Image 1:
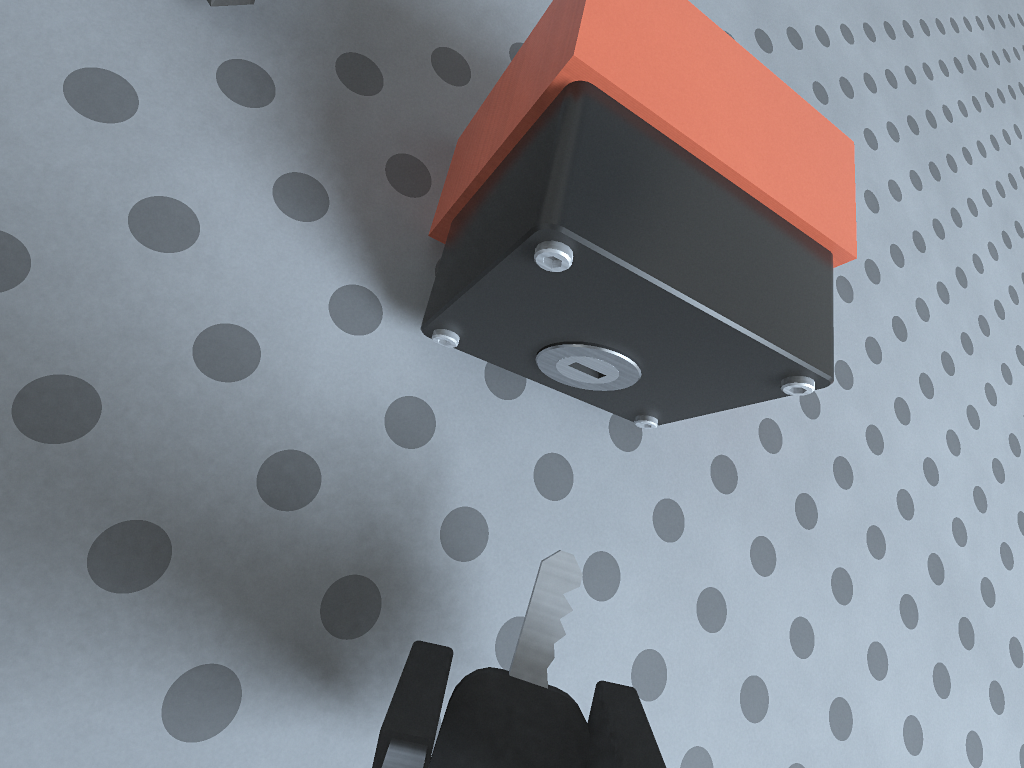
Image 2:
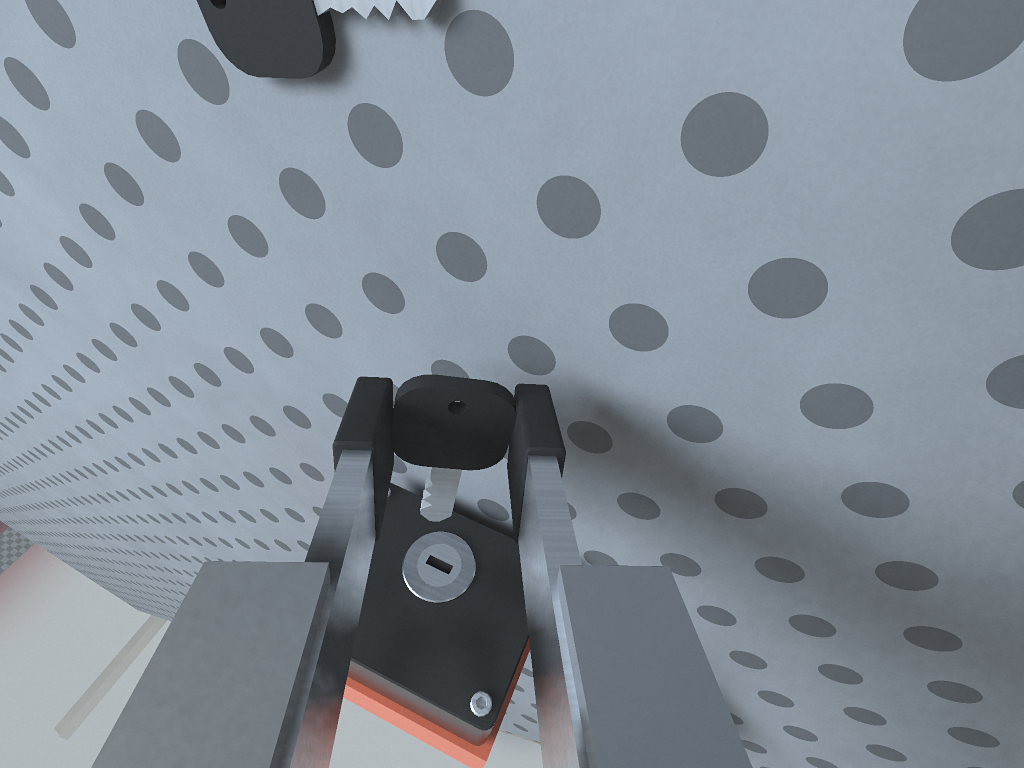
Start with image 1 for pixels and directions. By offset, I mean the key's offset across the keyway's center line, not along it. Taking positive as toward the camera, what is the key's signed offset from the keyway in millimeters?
+3 mm
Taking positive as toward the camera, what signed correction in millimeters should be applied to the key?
-3 mm
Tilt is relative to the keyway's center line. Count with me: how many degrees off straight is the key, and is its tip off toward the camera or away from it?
5 degrees, toward the camera.
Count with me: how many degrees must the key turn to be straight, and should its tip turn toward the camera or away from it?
5 degrees, away from the camera.
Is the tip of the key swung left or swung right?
It's swung right.
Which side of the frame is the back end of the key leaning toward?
Left
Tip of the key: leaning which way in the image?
Right
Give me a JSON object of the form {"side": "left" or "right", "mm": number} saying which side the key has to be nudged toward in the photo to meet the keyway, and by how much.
{"side": "left", "mm": 2}
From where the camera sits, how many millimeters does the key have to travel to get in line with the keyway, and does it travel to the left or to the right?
2 mm, to the left
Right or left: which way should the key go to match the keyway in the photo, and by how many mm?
Left, 2 mm
